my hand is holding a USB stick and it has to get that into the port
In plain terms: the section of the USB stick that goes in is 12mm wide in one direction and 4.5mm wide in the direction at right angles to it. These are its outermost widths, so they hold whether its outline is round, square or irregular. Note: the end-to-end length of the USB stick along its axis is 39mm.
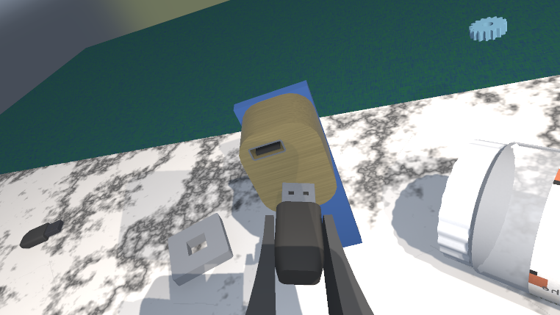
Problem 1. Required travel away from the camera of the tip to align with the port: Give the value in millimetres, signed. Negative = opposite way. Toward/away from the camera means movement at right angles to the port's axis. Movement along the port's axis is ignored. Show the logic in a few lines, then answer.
Tip at [298, 187], port at [267, 150]
Gap along the axis ≈ 7.3 mm
Pushed straight in, it lands at [296, 174]
Its miss has a component of 25.6 px away from the camera
Scale that way ≈ 2.04 px/mm
Offset = 25.6 / 2.04 = 12.5 mm
Final answer: -12.5
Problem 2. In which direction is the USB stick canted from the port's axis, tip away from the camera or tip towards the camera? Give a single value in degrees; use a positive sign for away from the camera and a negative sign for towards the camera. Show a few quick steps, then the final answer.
If it were straight, the USB stick would be seen about 42° from end-on
It's seen about 43° from end-on
Its tail end leans 43 - 42 = 1° away from the camera, so its tip points towards the camera
Final answer: -1
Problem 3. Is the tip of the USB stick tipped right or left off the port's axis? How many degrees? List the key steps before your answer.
Tip at [298, 187]
30 mm back along its center line: [298, 251]
If it were straight, that would be at [304, 251]
The difference has a component of 5.4 px left
At about 3.19 px/mm, that's 5.4 / 3.19 = 1.7 mm
Its tail end leans asin(1.7 / 30) = 3° that way, so its tip points right
Final answer: 3 deg right
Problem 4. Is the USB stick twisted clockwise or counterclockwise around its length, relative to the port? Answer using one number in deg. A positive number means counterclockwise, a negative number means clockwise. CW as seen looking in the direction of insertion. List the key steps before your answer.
Across its tip, its midline runs from [282, 186] to [314, 187]
Matched to the port, that would run from [283, 190] to [313, 183]
So it's rolled about 20° clockwise
Final answer: -20
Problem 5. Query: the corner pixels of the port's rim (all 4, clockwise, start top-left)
[249, 150], [280, 140], [284, 150], [254, 159]
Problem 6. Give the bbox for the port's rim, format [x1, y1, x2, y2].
[249, 140, 284, 159]
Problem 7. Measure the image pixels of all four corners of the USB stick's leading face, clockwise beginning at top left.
[282, 182], [314, 183], [313, 191], [282, 190]
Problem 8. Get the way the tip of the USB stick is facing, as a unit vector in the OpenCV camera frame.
[0.04, -0.60, 0.80]
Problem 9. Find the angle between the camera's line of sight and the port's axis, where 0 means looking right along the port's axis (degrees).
37
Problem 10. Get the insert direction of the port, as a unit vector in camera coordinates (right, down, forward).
[-0.01, -0.59, 0.80]
